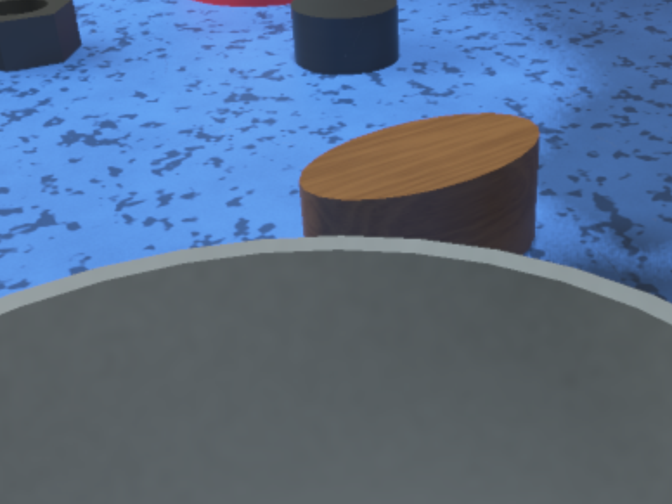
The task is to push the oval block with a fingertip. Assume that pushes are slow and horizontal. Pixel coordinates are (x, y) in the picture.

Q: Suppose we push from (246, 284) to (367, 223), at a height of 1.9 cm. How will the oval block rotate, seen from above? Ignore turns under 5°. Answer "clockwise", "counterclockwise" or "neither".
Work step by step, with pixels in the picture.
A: In the picture, it goes mostly right.
The center of mass is at (426, 206). Projected to the push's height, it's at (425, 193).
The push's line passes through the center of mass.
Pushing right, through the center of mass, slides it with almost no turn.
Answer: neither
